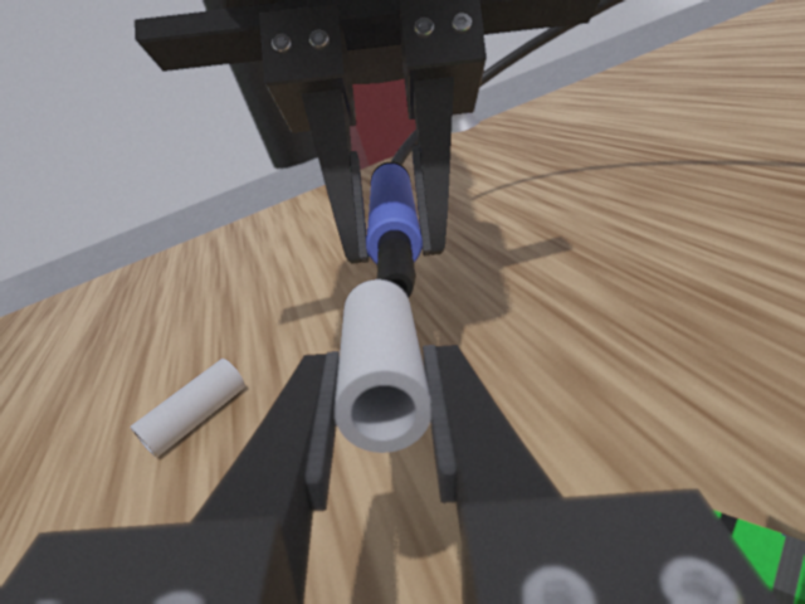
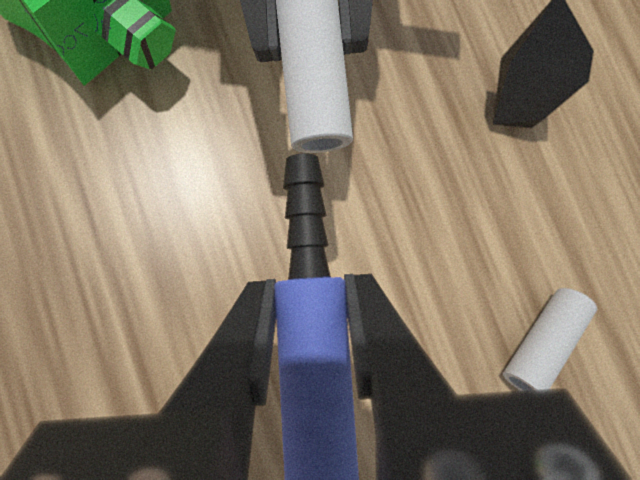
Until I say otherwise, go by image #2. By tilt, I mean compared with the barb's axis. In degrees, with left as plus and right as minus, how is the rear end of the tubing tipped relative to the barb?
+2°
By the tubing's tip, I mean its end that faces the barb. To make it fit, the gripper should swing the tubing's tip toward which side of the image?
Left
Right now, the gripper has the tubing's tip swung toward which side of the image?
Right
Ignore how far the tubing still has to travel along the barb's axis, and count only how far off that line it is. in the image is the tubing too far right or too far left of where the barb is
too far right
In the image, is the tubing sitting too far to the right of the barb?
Yes
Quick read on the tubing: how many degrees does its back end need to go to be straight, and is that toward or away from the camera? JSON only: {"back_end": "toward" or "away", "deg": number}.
{"back_end": "away", "deg": 4}
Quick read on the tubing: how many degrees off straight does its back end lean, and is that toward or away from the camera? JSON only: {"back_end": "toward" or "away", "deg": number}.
{"back_end": "toward", "deg": 4}
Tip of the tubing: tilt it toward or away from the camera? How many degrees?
Toward, 4°
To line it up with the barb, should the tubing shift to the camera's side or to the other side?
the camera's side
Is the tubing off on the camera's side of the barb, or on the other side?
the other side
